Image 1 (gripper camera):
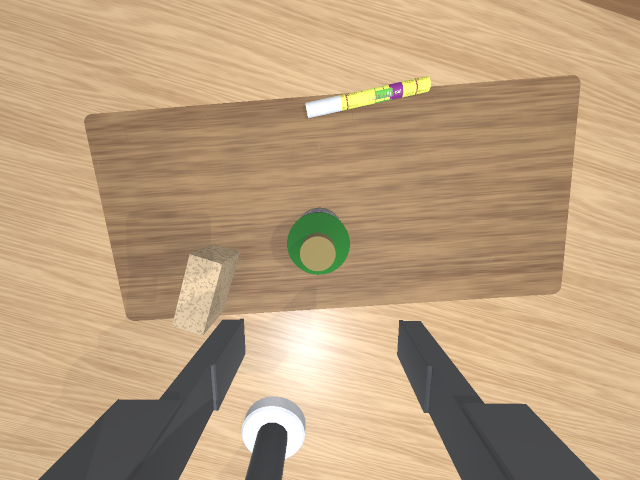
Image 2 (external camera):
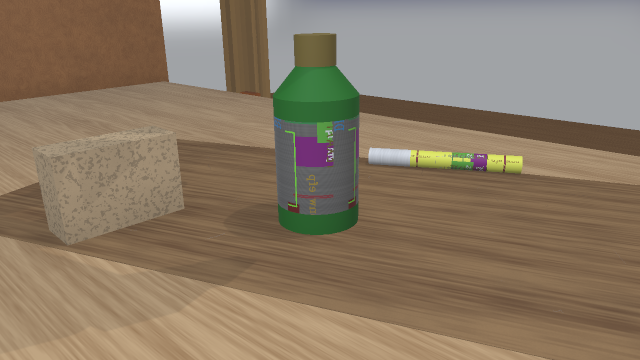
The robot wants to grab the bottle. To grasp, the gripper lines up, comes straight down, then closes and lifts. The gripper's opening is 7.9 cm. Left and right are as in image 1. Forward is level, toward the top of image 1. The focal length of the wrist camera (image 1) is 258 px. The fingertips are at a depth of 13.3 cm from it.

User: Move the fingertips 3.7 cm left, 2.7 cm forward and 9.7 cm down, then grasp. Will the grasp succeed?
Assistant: No

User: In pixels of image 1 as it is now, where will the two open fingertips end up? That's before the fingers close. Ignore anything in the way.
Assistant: (234, 246) and (324, 247)

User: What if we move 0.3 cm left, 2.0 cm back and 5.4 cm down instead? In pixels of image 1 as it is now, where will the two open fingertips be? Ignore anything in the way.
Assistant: (264, 321) and (371, 322)

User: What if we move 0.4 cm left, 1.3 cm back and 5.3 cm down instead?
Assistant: (262, 313) and (370, 314)
